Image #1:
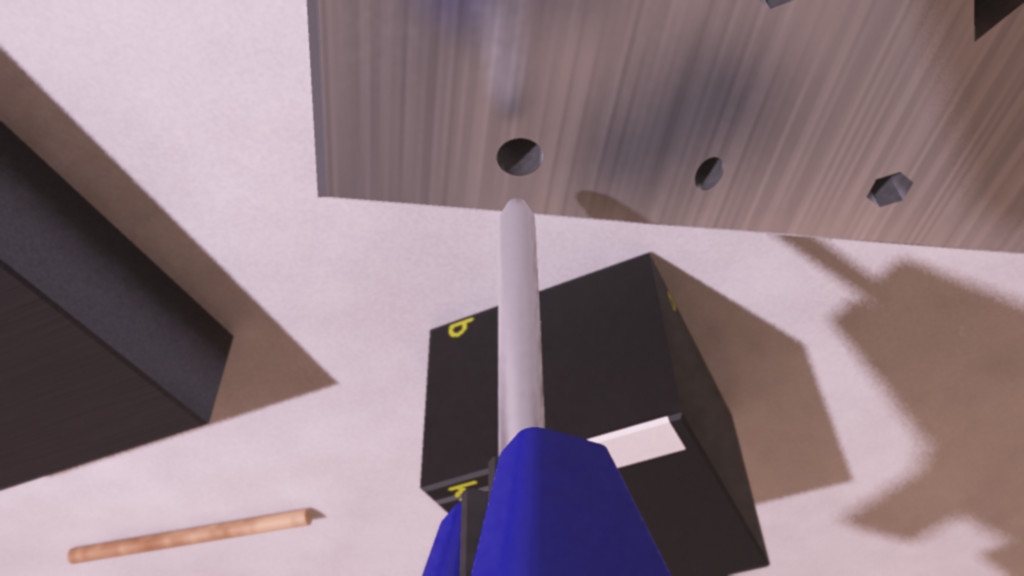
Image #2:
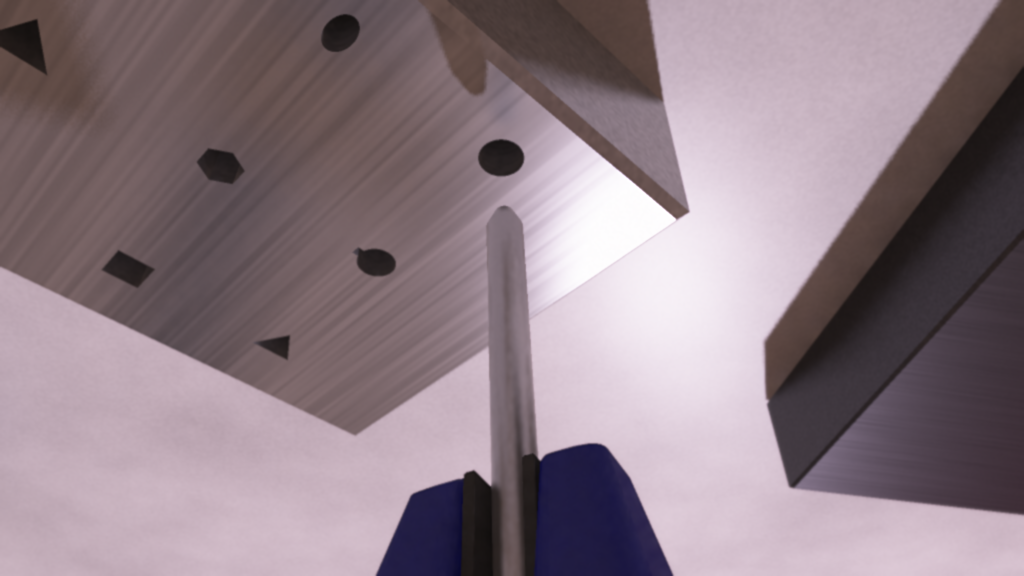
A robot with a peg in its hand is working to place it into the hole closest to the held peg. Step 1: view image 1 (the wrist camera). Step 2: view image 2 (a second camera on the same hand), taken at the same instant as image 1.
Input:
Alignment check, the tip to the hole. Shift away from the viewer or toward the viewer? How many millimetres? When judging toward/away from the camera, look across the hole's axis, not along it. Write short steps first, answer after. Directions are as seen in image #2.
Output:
Image #2: tip at (504,213), hole at (501,158)
Image #1: tip at (516,205), hole at (519,157)
Let g be the gap along the axis, d the offset away from image #2's camera, and s the offset to the right in image #2
s ≈ 0.3 mm
In image #2 it looks 6.0 mm out along the axis: 0.61 g + 0.8 d = 6.0
In image #1 it looks 5.2 mm out along the axis: 0.59 g - 0.67 d + 0.45 s = 5.2
Solving: g = 9.2 mm, d = 0.5 mm
So: 0.5 mm toward
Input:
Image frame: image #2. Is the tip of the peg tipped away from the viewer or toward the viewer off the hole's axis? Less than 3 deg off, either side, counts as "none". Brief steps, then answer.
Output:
If it were straight, the peg would be seen about 41° from end-on
It's seen about 40° from end-on
Its back end leans 41 - 40 = 1° toward the viewer, so its tip points away from the viewer
So: none
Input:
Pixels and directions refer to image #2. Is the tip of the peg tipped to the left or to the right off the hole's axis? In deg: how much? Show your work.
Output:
Tip at (504,213)
30 mm back along its center line: (513,439)
If it were straight, that would be at (504,443)
The difference has a component of 9.6 px to the right
At about 11.66 px/mm, that's 9.6 / 11.66 = 0.8 mm
Its back end leans asin(0.8 / 30) = 2° that way, so its tip points to the left
So: 2 deg left
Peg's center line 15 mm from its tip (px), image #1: (519,307)
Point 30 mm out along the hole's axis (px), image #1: (529,351)
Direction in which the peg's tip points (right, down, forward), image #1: [-0.01, -0.74, 0.68]
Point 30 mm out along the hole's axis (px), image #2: (500,355)
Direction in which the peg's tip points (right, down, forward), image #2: [-0.03, -0.71, 0.70]
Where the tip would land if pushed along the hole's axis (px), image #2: (504,162)
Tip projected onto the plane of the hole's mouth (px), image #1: (514,155)
